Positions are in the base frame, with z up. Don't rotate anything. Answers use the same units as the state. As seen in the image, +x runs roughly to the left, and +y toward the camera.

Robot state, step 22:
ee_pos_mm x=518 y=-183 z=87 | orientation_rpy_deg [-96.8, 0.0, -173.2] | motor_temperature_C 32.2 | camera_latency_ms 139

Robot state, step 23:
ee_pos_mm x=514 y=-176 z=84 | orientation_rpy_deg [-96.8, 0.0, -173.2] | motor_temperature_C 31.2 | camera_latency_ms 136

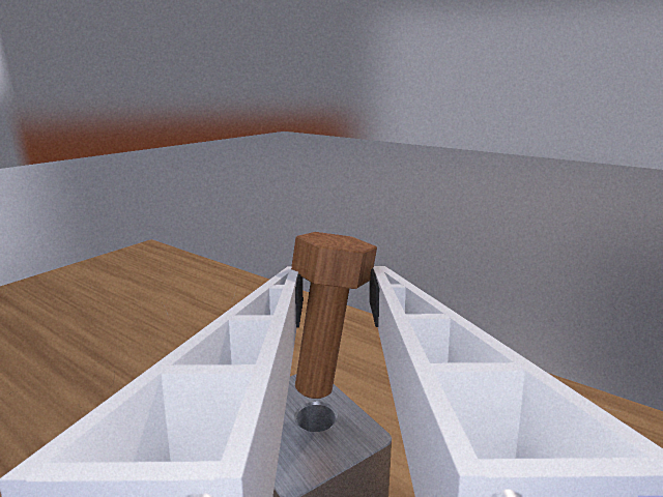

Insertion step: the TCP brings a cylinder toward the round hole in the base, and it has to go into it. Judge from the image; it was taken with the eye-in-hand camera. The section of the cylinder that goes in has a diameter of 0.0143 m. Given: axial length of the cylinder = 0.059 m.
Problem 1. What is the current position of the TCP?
x=514 y=-176 z=84
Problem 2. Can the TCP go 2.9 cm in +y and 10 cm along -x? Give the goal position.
x=414 y=-147 z=84
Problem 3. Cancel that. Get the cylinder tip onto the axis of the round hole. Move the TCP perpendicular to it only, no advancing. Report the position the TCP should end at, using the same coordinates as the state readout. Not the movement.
x=513 y=-175 z=84
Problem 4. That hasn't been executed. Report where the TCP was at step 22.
x=518 y=-183 z=87
